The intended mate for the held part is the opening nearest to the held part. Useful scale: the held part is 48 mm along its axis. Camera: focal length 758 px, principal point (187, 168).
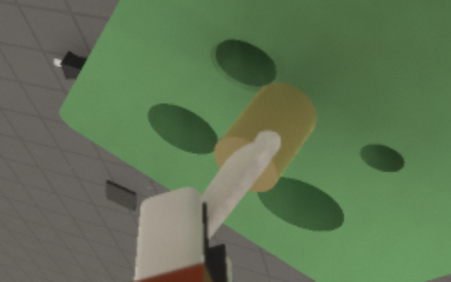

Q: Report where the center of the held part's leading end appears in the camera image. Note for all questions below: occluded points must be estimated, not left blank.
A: (287, 108)
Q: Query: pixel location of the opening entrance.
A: (244, 66)
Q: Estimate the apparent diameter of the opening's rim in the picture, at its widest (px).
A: 67 px
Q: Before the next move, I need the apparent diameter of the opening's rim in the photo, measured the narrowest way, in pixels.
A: 40 px
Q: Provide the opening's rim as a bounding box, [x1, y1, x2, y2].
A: [213, 42, 275, 89]
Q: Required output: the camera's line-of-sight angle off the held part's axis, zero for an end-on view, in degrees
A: 46°
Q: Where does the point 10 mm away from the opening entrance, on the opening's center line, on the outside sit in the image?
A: (225, 101)
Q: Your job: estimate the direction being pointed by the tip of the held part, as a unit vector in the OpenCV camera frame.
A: [0.51, -0.63, 0.58]
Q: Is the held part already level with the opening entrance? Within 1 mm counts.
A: No
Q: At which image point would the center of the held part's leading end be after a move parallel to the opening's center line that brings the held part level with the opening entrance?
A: (301, 79)
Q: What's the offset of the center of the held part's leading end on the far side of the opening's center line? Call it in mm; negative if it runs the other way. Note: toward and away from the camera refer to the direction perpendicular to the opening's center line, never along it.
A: -4.6
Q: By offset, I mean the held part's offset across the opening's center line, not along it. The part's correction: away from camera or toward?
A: Away from the camera.
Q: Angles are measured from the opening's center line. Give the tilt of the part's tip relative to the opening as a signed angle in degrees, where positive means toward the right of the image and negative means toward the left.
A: +9°
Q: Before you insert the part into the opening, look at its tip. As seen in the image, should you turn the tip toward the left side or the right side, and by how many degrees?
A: The left side, 9 degrees
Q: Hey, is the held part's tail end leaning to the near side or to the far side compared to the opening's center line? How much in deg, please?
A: Near side, 9°
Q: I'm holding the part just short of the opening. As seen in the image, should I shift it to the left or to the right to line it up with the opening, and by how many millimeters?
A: To the left, 11.9 mm
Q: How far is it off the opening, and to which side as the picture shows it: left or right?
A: 11.9 mm to the right
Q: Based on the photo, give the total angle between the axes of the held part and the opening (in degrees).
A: 13°
